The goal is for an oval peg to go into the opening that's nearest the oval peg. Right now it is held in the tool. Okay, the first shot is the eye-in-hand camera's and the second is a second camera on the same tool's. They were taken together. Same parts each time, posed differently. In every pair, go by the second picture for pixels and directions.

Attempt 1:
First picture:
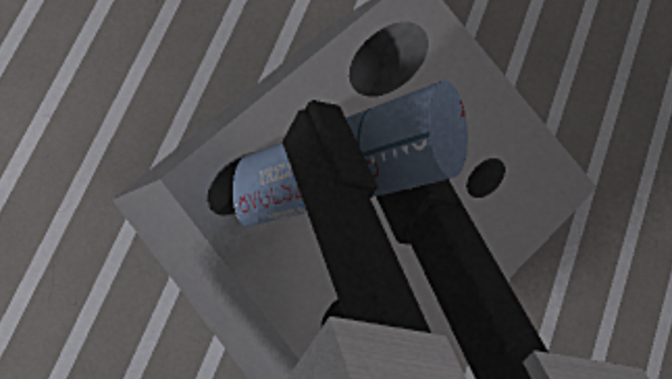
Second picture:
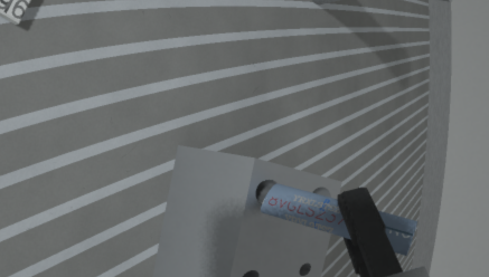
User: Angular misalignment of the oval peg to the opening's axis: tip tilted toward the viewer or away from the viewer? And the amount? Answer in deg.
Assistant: toward, 9 deg

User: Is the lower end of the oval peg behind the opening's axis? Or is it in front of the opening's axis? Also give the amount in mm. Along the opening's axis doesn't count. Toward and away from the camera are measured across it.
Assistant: 0 mm

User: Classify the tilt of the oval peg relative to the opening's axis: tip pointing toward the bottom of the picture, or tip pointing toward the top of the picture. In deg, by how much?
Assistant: up, 2 deg

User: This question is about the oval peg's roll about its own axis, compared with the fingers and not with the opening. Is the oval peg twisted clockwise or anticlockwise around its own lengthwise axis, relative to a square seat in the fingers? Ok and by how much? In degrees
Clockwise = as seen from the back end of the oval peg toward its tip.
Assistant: 0 deg

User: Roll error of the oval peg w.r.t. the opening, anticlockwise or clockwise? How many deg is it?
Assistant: anticlockwise, 43 deg
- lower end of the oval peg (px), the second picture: [270, 197]

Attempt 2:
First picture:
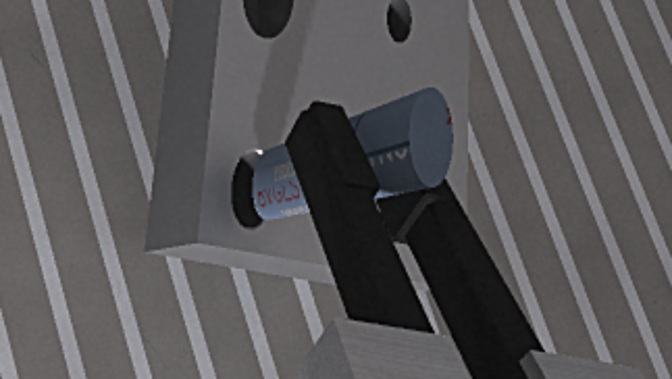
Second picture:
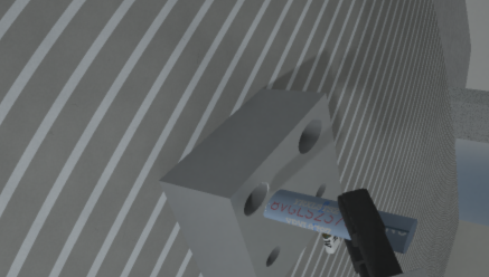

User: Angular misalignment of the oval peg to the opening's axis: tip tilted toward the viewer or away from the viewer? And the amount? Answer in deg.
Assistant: 0 deg

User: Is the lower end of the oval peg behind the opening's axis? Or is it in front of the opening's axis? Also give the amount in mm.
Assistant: 0 mm

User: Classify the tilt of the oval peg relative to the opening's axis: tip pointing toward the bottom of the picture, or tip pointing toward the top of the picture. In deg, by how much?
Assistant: 0 deg

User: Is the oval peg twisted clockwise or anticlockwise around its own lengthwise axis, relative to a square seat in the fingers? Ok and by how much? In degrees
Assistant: 0 deg

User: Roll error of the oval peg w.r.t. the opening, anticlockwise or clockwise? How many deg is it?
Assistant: 0 deg
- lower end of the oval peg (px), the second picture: [274, 203]
